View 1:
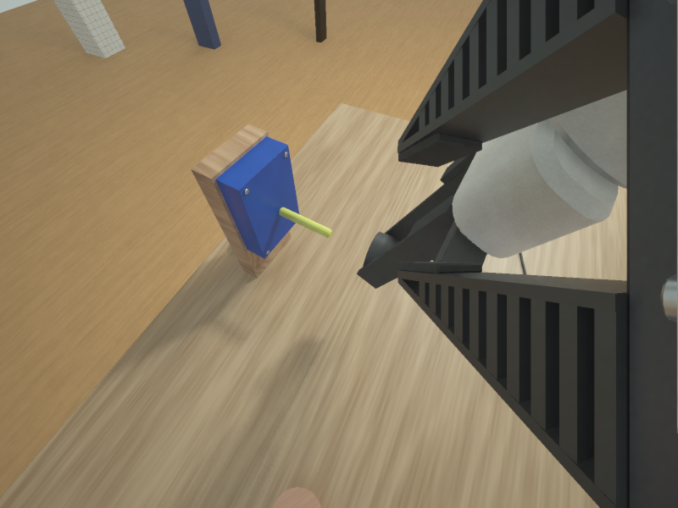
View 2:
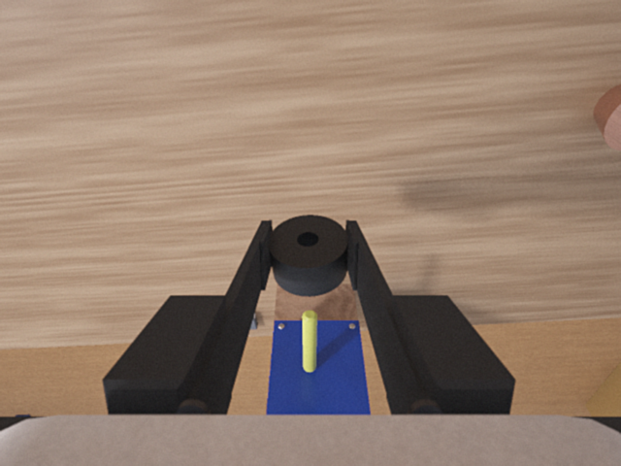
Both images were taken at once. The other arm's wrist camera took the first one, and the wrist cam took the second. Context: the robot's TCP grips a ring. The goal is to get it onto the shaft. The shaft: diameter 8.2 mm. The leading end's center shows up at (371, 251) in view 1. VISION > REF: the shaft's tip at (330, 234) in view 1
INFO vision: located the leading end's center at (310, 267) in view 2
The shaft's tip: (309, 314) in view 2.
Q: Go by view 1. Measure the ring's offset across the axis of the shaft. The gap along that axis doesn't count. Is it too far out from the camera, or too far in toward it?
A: Too far in toward the camera, 3 mm.

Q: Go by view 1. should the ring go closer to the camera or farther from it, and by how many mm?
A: farther from the camera, 3 mm

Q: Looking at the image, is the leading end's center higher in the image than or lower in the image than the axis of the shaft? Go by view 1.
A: higher
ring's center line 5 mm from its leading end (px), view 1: (377, 253)
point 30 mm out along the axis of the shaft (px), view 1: (360, 248)
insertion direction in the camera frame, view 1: [-0.86, -0.42, 0.28]
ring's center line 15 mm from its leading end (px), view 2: (308, 244)
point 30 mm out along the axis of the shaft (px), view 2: (309, 277)
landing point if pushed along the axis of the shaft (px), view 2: (309, 319)
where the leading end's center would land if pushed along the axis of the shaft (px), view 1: (330, 231)
